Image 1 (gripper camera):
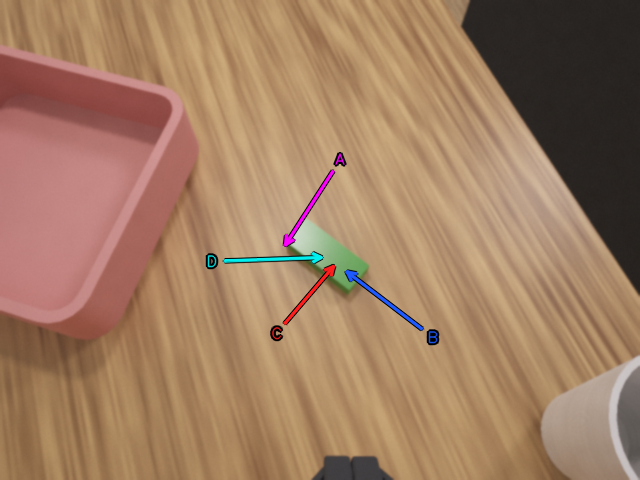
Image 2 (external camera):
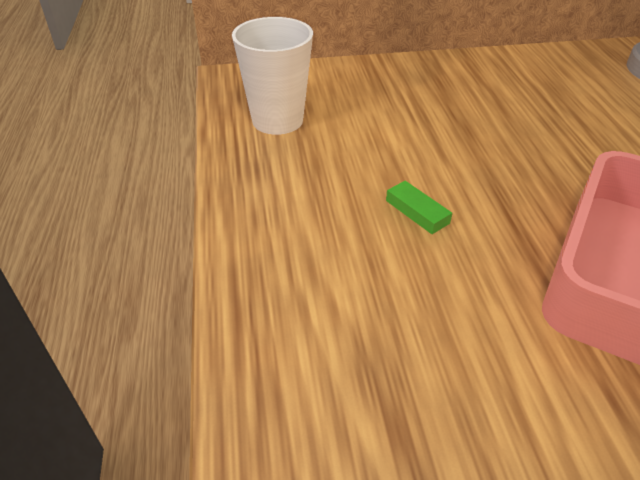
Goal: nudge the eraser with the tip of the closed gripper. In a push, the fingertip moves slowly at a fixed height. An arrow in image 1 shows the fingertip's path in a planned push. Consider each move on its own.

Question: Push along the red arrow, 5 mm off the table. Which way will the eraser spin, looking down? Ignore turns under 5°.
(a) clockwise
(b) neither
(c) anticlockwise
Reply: c

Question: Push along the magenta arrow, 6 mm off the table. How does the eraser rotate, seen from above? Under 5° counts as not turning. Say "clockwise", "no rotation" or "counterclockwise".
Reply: counterclockwise

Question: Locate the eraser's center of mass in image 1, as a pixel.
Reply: (326, 255)
